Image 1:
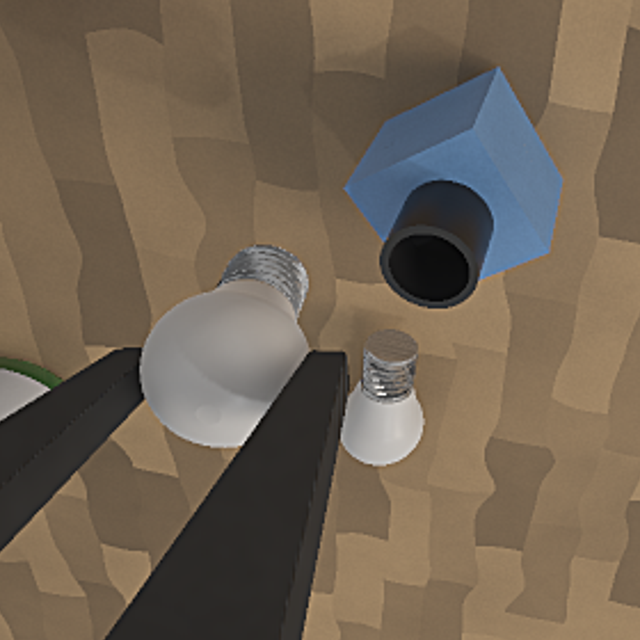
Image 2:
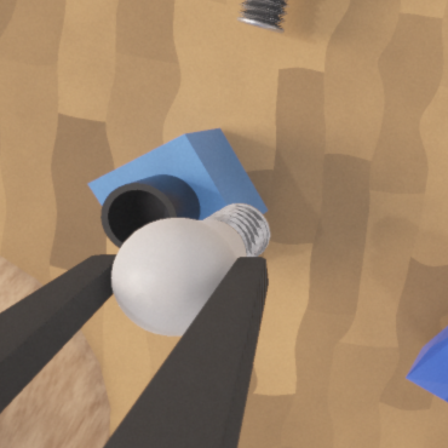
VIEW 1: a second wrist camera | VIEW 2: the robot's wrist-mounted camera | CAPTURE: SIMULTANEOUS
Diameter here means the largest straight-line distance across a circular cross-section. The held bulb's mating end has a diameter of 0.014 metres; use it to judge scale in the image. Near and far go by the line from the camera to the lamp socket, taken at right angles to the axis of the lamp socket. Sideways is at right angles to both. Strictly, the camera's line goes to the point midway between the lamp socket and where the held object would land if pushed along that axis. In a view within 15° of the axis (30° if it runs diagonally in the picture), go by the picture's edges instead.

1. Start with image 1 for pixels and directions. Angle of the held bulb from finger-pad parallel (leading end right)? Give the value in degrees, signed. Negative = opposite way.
-8

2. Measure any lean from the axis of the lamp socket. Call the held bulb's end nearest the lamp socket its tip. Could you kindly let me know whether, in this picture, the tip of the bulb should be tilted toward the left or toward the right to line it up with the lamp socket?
The tip should be tilted toward the right.

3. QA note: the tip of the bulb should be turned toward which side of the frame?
Right

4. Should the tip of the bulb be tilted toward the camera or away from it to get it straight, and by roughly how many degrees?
Toward the camera, 12°

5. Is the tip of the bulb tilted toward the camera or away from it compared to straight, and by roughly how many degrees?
Away from the camera, 12°
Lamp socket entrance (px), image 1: (429, 268)
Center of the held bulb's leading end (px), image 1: (268, 277)
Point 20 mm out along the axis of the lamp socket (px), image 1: (402, 336)
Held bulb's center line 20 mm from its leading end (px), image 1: (242, 336)
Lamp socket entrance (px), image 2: (139, 219)
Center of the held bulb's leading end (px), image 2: (244, 229)
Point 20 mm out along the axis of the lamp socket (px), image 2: (99, 237)
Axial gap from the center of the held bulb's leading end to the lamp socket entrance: 6.7 mm
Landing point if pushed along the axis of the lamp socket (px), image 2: (251, 224)
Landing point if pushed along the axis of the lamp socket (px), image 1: (282, 257)

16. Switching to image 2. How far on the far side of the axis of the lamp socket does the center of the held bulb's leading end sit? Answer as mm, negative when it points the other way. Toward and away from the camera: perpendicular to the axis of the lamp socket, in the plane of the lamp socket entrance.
-23.0

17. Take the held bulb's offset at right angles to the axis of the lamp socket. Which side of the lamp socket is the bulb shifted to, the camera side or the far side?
The camera side, 23.0 mm.
